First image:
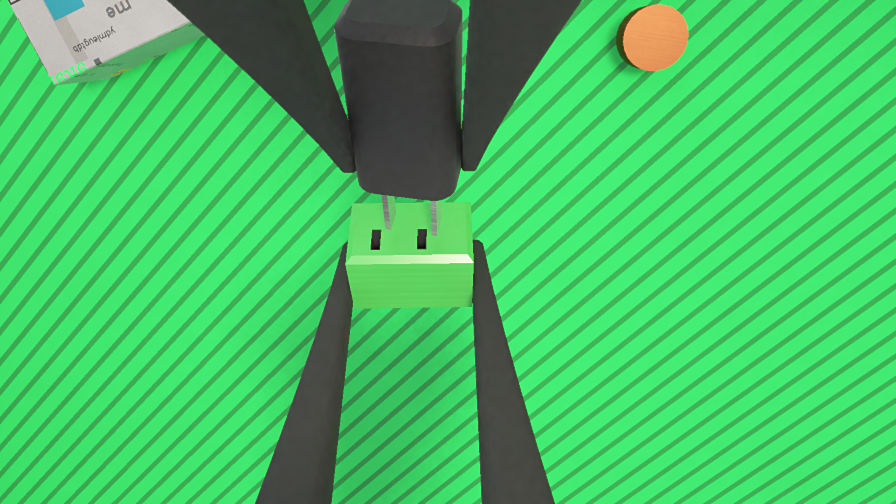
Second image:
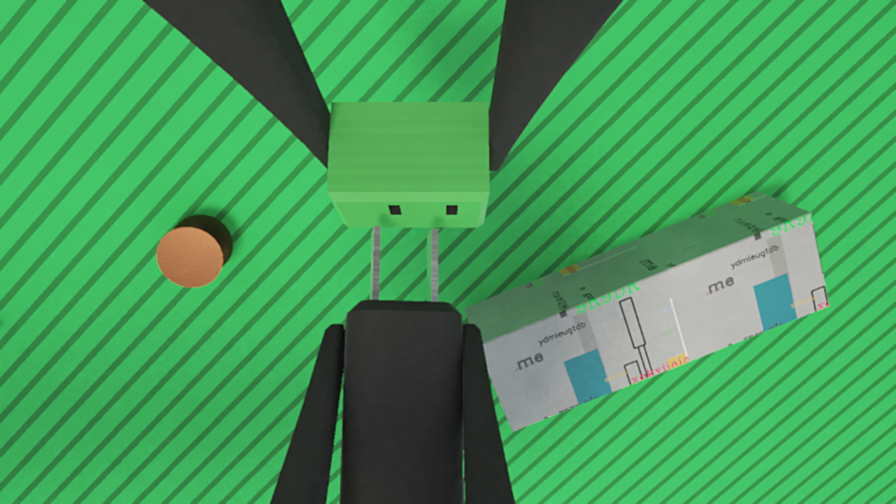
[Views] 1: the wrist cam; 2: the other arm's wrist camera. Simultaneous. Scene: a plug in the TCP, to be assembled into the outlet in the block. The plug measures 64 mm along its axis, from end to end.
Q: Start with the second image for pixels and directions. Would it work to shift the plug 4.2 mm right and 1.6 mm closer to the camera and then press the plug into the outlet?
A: No. Roll the plug 11 degrees counterclockwise, as seen from its tail end. Then make that move, and push it straight in.
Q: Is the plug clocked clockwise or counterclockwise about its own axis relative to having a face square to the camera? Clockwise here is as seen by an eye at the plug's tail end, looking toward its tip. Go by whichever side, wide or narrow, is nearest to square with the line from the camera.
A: clockwise
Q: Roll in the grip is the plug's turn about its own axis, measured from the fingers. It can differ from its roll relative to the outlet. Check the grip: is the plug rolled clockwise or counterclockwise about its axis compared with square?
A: clockwise
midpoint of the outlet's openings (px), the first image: (398, 239)
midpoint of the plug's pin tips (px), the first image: (413, 225)
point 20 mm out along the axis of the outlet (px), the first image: (393, 188)
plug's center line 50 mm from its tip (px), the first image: (402, 67)
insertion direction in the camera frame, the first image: [0.01, 0.63, 0.77]
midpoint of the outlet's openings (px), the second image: (423, 210)
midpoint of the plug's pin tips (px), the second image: (404, 230)
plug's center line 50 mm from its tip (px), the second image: (401, 463)
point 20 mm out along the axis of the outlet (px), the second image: (422, 298)
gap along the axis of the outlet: 4.2 mm
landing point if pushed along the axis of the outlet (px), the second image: (404, 212)
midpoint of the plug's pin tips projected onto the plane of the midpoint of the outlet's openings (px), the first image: (414, 235)
